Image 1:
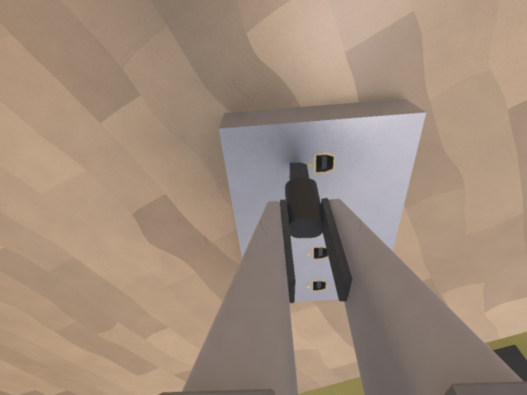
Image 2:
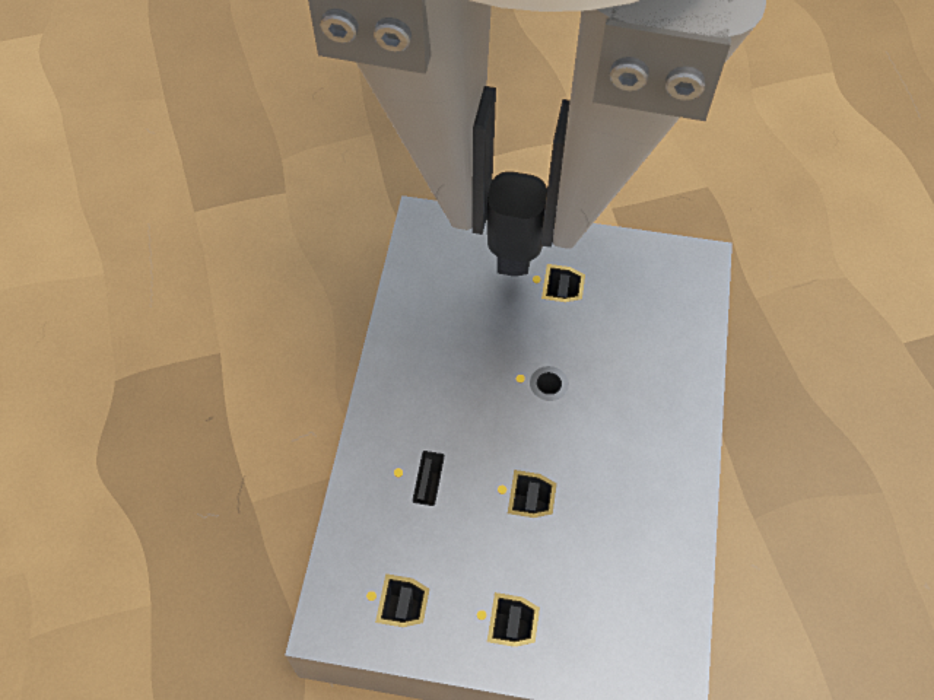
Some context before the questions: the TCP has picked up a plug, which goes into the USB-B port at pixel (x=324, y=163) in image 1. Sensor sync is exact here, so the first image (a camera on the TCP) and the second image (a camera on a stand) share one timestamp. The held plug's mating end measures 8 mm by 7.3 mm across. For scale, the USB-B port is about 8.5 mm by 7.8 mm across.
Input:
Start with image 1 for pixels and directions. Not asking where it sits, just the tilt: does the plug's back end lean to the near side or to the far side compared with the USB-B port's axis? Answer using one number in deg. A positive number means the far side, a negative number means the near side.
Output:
9
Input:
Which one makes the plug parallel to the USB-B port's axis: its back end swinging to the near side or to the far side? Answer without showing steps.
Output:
near side
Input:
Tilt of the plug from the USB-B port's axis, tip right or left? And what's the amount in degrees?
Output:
3° right
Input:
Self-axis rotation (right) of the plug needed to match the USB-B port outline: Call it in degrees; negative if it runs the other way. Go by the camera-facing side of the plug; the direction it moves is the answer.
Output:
-3
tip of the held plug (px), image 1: (297, 169)
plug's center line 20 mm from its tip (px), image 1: (302, 202)
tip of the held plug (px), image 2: (515, 261)
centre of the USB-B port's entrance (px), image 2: (564, 284)
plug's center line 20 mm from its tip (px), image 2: (516, 223)
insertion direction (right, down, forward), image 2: [-0.01, 0.49, 0.87]
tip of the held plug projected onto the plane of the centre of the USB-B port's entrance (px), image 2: (513, 273)
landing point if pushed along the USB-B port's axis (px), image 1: (296, 163)
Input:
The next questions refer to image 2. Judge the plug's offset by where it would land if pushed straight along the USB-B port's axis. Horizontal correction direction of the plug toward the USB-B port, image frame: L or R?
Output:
R
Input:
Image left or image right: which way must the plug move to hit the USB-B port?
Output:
Image right
